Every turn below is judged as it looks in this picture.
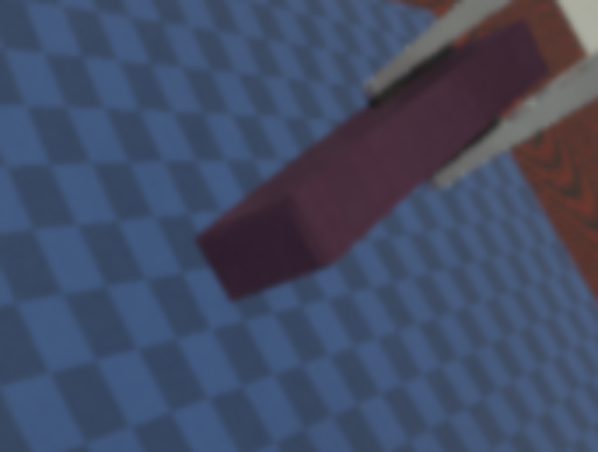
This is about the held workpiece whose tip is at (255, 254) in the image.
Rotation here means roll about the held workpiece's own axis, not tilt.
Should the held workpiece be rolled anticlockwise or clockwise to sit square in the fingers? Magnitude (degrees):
9 deg anticlockwise
